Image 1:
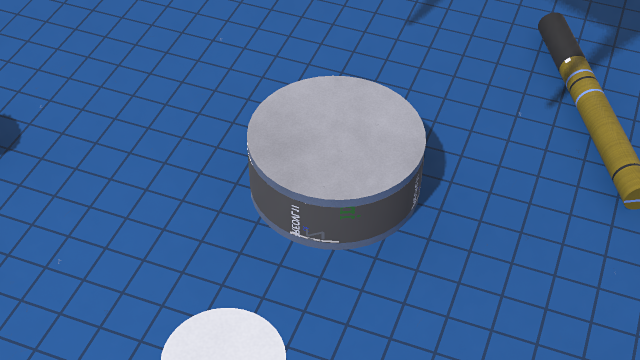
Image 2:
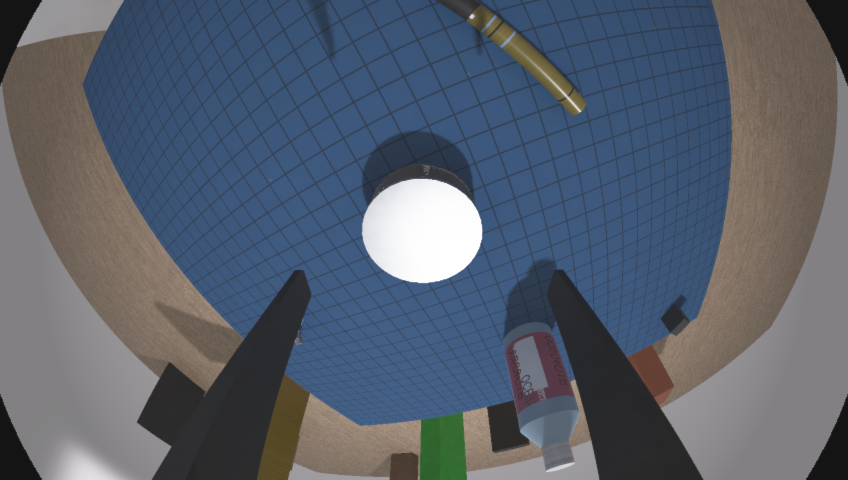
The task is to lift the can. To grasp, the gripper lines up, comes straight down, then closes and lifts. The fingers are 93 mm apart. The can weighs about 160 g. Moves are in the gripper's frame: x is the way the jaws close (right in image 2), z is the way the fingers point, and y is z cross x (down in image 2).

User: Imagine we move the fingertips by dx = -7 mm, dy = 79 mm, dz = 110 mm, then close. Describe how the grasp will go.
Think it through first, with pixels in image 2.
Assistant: Open fingertips: (366, 269) and (475, 269)
Their height above the table: 17 mm
Way in: clear.
The fingers overlap it by 18 mm from their tips.
They meet a corner or a slope.
That's too steep for friction to hold.
Answer: It slips out as the fingers close.
